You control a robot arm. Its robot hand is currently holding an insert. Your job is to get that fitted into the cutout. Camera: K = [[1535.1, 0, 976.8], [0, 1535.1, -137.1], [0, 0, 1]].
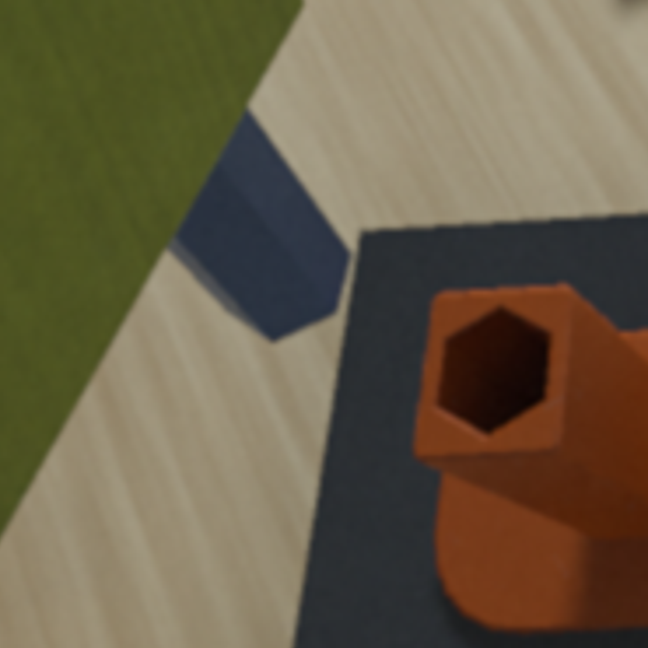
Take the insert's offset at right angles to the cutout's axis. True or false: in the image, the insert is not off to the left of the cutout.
False
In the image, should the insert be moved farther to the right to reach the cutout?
Yes
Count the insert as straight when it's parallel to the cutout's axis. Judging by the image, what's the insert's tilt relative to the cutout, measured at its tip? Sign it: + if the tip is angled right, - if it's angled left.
-5°
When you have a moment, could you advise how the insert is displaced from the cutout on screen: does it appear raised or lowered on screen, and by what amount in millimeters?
Raised, 2.8 mm
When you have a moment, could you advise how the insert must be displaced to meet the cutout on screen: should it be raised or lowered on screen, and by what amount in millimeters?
Lowered, 2.8 mm
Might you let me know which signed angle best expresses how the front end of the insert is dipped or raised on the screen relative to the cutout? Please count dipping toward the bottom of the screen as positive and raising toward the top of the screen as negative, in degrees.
+7°
